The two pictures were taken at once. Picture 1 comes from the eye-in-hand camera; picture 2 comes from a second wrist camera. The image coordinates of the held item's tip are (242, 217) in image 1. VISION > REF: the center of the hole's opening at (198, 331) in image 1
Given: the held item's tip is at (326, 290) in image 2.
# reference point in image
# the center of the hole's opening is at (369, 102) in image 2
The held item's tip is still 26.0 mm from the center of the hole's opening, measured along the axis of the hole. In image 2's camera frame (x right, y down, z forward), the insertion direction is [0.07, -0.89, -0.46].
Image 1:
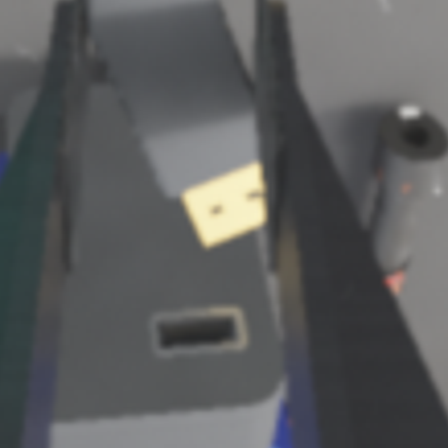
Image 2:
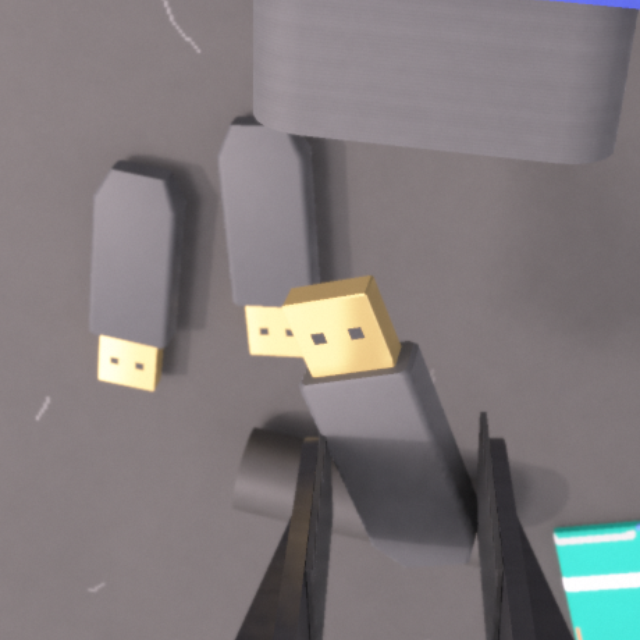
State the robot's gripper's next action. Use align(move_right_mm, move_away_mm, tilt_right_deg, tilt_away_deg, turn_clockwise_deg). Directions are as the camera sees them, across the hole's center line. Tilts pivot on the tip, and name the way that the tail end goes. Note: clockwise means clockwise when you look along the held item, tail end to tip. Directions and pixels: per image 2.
align(4.2, -0.4, -22, -1, 5)
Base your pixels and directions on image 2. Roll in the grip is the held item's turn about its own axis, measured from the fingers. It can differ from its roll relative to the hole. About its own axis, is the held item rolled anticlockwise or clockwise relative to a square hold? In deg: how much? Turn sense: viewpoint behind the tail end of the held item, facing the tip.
anticlockwise, 11.8°
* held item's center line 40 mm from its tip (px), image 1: (151, 8)
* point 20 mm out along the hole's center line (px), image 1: (209, 245)
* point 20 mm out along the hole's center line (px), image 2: (361, 252)
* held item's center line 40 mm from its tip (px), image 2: (420, 510)
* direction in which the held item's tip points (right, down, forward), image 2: [-0.31, -0.84, -0.45]
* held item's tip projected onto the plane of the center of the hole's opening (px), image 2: (333, 99)
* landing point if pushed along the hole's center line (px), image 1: (225, 330)
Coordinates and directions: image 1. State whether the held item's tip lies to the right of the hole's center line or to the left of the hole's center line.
right
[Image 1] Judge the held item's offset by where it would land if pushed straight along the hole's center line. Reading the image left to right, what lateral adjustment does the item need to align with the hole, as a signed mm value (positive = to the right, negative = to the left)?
-4 mm
